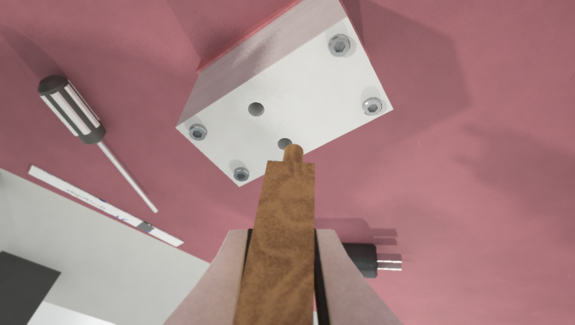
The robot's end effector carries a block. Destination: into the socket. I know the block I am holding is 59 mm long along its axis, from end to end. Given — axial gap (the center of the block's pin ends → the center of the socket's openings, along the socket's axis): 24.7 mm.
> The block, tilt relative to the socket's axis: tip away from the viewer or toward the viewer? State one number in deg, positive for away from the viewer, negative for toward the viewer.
4

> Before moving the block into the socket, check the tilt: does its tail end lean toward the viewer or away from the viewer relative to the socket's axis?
Toward

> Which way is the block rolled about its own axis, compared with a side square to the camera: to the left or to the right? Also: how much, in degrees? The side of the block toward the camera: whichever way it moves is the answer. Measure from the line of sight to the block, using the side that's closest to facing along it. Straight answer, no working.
3° left

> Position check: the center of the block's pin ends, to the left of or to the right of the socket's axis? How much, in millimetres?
7 mm right

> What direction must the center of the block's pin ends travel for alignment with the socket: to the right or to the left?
Left

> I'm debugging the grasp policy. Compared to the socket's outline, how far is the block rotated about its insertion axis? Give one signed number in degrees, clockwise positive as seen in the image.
34°

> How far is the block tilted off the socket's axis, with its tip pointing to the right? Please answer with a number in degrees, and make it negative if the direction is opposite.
5

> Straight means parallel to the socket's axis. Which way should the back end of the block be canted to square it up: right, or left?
It should be canted right.

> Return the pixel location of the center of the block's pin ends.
(293, 175)

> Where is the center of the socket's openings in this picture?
(271, 127)

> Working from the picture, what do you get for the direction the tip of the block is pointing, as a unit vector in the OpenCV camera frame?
[0.08, -0.60, 0.80]

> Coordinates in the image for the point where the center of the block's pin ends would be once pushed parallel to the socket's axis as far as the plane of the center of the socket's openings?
(290, 126)

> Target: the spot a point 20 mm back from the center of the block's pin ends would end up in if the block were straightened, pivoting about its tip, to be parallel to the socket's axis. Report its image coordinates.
(295, 233)

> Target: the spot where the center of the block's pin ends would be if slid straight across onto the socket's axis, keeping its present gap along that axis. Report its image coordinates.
(269, 176)
